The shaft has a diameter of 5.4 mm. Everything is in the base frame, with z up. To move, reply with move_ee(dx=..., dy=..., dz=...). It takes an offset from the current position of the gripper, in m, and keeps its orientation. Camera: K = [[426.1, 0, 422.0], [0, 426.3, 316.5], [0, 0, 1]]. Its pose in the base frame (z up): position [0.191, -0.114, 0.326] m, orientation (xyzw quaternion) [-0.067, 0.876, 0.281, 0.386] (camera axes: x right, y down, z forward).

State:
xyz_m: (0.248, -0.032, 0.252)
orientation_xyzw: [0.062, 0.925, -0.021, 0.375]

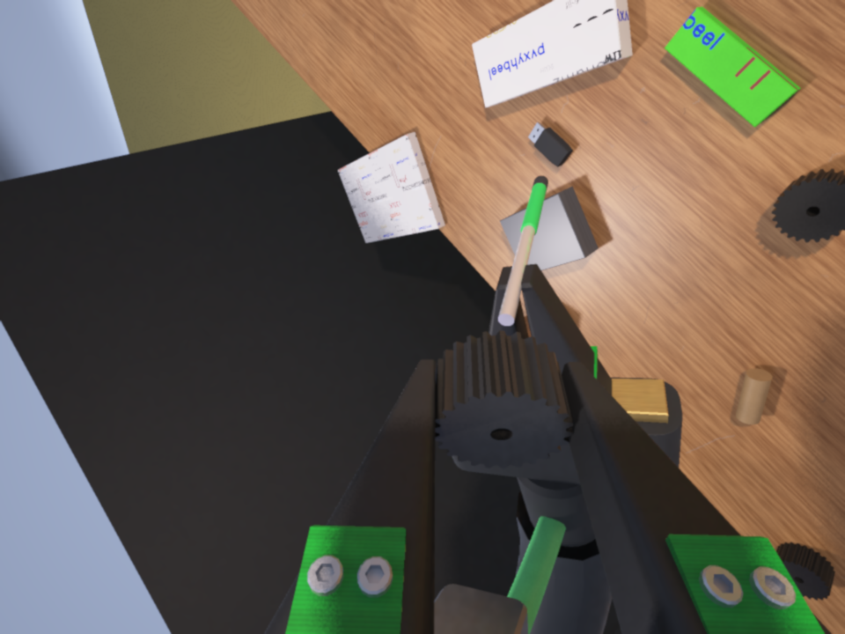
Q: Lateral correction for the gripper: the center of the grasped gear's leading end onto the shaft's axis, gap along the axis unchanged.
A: move_ee(dx=0.001, dy=-0.001, dz=0.001)
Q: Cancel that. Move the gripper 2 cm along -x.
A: move_ee(dx=-0.020, dy=0.000, dz=0.000)
